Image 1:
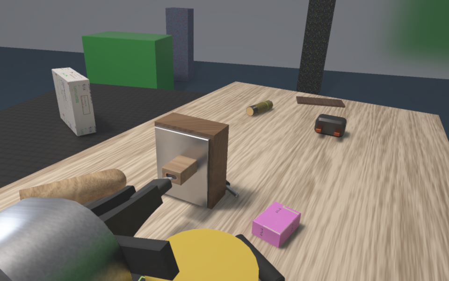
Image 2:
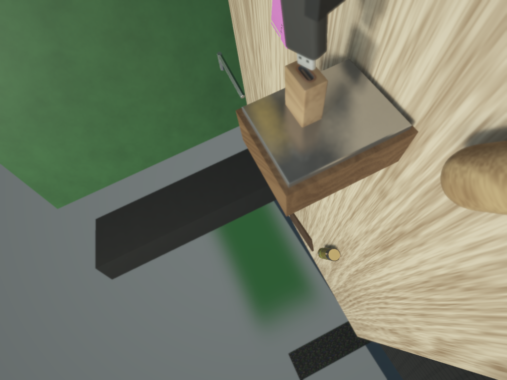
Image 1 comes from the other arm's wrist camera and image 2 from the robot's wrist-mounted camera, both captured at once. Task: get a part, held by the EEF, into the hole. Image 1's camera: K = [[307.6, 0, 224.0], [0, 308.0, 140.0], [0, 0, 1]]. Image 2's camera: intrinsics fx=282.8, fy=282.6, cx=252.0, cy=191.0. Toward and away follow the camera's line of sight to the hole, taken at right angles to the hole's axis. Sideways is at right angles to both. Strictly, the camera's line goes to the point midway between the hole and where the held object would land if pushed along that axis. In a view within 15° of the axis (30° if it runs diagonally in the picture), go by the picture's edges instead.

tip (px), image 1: (168, 178)
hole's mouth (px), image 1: (171, 176)
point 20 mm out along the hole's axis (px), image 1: (153, 190)
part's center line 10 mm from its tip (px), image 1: (160, 185)
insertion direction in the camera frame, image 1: [0.44, -0.36, 0.83]
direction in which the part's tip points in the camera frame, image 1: [0.37, -0.31, 0.88]
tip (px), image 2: (306, 65)
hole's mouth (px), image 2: (305, 72)
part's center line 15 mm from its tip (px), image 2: (304, 27)
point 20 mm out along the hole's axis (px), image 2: (309, 24)
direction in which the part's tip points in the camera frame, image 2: [0.21, 0.44, 0.87]
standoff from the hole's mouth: 3.7 mm
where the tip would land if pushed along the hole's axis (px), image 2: (306, 72)
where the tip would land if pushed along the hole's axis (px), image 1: (171, 176)
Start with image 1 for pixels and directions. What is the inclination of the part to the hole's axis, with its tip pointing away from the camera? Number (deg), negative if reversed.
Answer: 6
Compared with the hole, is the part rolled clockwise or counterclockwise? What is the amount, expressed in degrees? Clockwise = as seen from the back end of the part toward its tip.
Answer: 18° counterclockwise
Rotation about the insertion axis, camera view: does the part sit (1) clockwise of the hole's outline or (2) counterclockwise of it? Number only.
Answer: 2
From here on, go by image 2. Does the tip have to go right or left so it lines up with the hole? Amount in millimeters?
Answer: 0.0 mm
